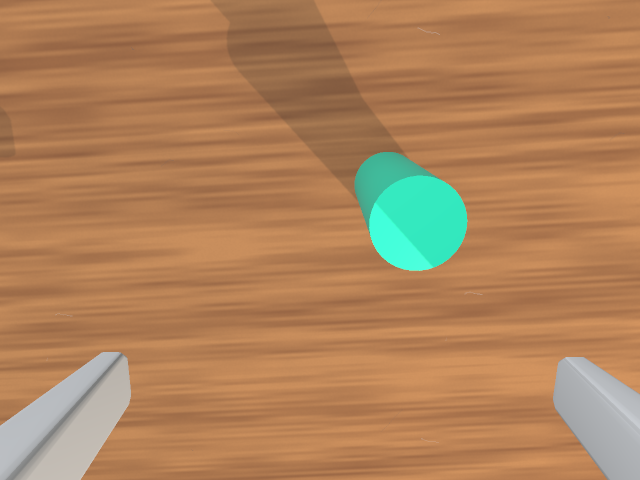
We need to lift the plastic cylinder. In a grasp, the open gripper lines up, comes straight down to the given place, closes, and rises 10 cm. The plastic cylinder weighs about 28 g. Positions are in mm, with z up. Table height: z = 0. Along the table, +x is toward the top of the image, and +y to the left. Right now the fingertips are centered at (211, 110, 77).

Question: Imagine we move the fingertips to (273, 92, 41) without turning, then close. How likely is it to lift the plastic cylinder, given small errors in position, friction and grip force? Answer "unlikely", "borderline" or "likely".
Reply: unlikely

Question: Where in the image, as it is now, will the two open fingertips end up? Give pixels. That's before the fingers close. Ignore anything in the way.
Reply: (217, 117) and (589, 120)
